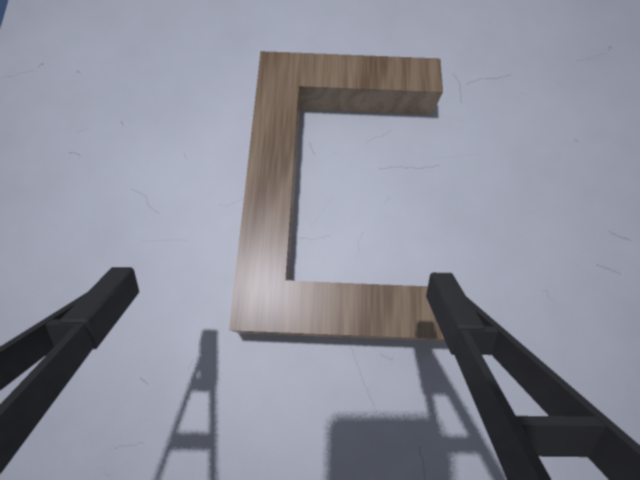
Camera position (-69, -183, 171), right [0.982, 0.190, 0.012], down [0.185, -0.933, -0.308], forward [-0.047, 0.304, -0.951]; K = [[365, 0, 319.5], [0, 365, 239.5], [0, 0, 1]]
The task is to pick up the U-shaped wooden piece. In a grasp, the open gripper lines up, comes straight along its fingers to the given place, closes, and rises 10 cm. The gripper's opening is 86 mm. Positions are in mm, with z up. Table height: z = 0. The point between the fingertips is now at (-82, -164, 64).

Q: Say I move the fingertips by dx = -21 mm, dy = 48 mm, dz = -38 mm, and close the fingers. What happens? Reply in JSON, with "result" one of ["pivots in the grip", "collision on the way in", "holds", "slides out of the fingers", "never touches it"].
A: {"result": "never touches it"}

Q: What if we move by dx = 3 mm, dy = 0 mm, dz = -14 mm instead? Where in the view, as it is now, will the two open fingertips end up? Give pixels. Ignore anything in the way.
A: (165, 290) and (423, 294)

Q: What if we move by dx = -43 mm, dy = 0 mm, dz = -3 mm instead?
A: (10, 255) and (288, 260)
